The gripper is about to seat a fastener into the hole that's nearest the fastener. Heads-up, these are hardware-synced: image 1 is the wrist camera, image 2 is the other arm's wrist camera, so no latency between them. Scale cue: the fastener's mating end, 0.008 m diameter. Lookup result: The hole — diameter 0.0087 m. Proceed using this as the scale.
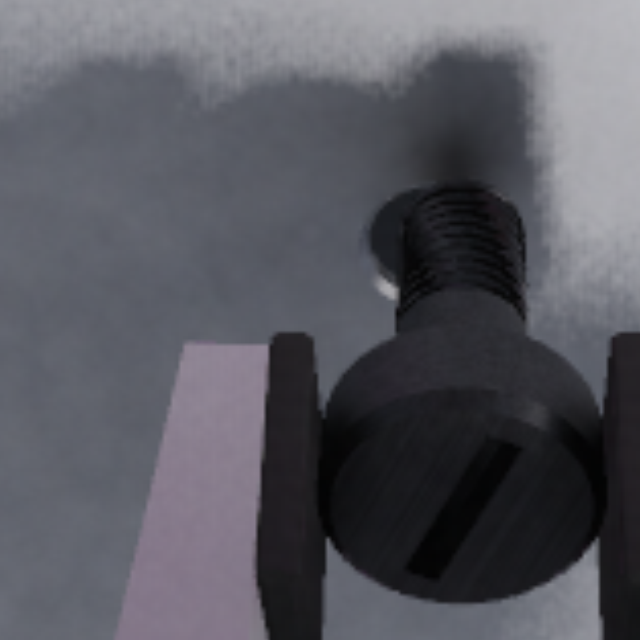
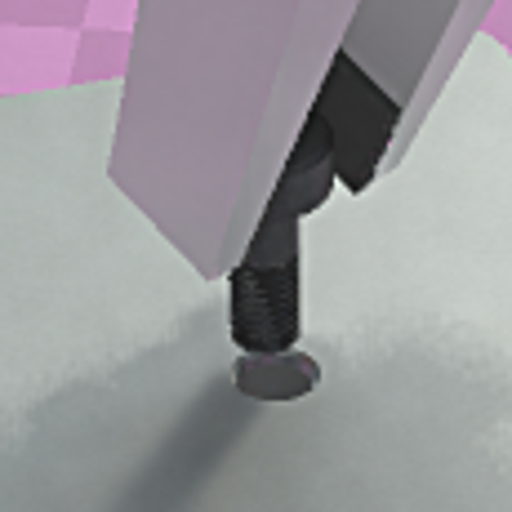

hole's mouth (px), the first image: (434,247)
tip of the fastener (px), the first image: (461,228)
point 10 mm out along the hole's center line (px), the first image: (441,335)
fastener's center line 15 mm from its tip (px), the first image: (461,371)
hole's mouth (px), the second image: (275,373)
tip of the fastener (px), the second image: (265,333)
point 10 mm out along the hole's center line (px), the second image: (276,299)
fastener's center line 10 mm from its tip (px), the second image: (264,261)
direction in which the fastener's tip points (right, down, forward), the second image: [0.02, 0.81, 0.59]
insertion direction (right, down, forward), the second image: [0.00, 0.83, 0.55]
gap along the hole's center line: 2.9 mm
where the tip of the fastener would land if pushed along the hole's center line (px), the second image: (265,354)
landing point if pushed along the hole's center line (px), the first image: (459,204)

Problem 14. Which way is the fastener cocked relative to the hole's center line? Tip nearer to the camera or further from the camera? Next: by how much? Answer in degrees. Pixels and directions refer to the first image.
1° nearer

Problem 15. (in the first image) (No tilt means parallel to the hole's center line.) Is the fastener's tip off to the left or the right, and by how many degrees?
The right, 3°

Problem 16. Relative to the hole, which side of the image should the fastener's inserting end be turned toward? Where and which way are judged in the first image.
Left

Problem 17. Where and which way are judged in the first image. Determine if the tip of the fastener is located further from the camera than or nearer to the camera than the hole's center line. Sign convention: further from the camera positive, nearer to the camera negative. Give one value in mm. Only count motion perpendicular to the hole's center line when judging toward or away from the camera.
-3.1

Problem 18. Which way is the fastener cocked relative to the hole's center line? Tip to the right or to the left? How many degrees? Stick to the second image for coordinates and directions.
1° right

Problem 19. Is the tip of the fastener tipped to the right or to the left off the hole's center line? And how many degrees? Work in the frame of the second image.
1° right
